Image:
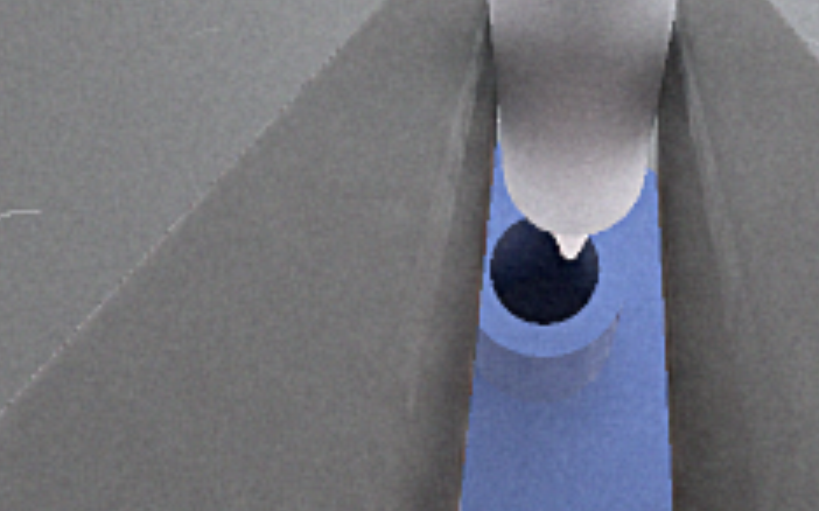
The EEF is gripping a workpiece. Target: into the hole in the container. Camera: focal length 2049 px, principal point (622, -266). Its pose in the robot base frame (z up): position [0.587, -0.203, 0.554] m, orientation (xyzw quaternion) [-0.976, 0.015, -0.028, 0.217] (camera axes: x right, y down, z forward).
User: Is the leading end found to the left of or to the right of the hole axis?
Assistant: Right
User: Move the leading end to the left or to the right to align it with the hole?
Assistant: Left
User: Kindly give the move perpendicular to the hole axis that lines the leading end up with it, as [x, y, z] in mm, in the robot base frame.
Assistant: [-2.8, -1.2, 0.0]
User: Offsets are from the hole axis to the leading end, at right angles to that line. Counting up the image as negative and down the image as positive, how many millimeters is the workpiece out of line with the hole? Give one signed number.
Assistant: -1 mm
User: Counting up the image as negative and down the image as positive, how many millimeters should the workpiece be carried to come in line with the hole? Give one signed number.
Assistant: +1 mm
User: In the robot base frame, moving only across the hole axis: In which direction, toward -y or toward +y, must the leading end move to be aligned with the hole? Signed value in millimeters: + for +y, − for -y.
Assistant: -1
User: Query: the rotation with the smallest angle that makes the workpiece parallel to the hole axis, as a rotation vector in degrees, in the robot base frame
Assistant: [0, 1, 0]
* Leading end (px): (570, 251)
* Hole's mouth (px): (544, 268)
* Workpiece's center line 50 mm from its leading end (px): (575, 136)
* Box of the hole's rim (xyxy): [490, 213, 599, 324]
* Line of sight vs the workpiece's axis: 11 deg
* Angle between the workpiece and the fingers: 37 deg
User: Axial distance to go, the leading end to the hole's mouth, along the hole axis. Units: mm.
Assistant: Can't tell exactly from nearly end-on: roughly 0 to 16 mm. A look from the side would settle it.
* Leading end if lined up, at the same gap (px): (545, 262)
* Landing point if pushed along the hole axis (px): (569, 257)
